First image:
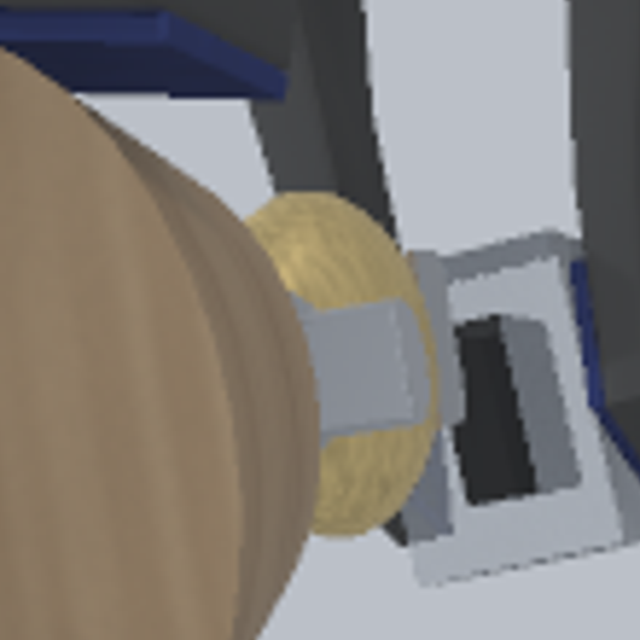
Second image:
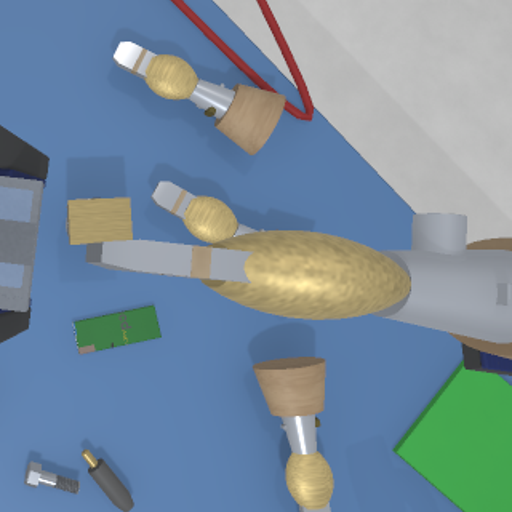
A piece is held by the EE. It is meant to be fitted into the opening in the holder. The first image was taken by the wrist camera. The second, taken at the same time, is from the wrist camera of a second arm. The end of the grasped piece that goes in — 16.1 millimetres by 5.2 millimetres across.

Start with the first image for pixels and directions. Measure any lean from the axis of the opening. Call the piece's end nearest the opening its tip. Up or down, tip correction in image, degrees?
Down 5°
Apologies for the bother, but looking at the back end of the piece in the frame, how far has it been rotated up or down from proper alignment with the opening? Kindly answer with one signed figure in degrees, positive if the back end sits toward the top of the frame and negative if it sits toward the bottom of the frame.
-5°
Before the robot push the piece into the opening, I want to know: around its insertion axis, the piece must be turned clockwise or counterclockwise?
Counterclockwise
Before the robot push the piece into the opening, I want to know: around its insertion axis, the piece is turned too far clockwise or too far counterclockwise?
Too far clockwise
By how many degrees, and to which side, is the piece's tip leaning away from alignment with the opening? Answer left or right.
2 degrees, left
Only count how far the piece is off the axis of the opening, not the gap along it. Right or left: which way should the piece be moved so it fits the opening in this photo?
right
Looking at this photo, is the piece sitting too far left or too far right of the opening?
It's sitting too far left.
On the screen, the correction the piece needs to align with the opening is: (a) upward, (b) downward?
(b) downward
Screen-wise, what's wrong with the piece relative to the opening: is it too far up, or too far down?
It's too far up on the screen.
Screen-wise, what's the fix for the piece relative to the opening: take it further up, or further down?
Take it further down on the screen.
